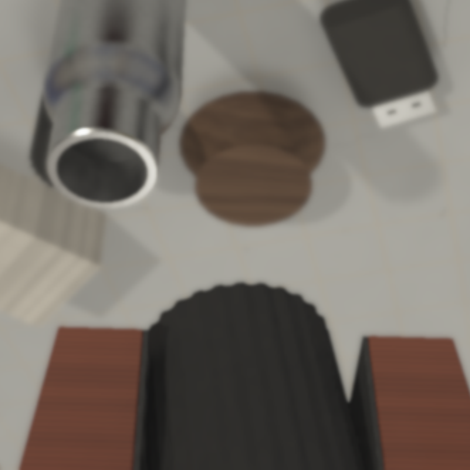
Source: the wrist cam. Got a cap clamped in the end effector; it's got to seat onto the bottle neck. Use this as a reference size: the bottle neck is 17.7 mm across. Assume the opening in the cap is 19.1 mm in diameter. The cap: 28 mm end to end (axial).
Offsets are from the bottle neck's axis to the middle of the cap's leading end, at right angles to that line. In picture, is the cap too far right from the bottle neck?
Yes

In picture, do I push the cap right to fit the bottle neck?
No

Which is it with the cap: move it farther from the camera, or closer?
Move it farther from the camera, 11.2 mm.

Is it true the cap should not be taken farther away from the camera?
No

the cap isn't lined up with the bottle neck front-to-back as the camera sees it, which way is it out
forward, toward the camera

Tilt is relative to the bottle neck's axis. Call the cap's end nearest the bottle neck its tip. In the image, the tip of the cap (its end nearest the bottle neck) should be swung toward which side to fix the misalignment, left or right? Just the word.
right

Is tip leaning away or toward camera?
away

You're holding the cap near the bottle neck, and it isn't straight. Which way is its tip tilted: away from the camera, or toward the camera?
away

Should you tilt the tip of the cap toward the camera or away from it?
toward
